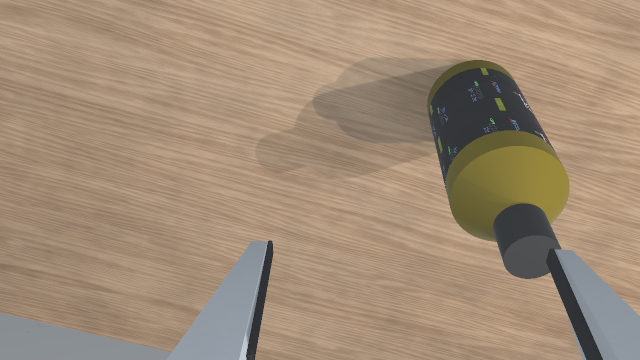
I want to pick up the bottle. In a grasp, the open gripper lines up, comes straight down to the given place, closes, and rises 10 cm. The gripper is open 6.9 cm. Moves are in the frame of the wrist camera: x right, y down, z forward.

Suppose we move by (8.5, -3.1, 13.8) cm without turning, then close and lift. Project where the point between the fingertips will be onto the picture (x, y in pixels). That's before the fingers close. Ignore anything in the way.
(539, 154)

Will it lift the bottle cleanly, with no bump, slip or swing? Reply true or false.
false

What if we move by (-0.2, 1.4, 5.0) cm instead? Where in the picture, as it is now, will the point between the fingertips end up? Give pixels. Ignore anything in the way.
(381, 274)

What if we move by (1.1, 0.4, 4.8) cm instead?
(419, 246)

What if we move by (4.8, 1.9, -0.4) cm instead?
(606, 331)

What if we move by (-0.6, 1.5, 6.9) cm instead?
(364, 268)

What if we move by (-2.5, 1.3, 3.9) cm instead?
(311, 275)

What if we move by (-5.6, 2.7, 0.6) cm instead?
(194, 349)

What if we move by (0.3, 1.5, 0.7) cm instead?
(415, 306)
